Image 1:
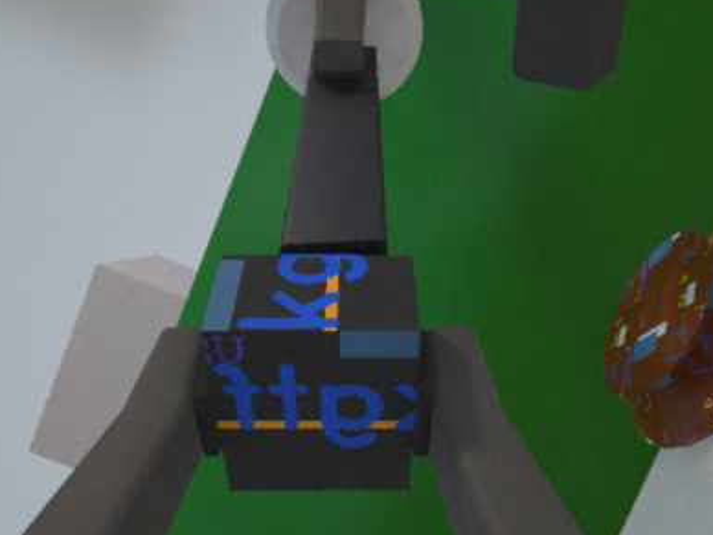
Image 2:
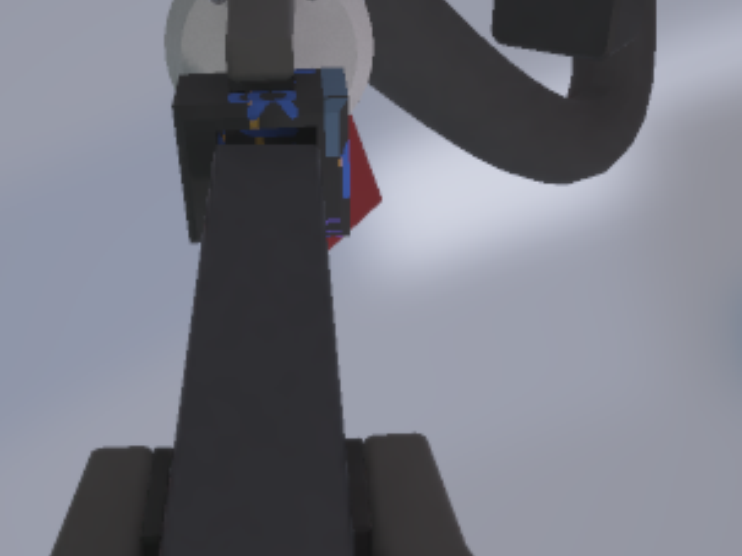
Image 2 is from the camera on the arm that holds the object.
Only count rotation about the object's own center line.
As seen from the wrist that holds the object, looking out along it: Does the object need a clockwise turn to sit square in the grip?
No
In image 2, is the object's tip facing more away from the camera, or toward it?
Away
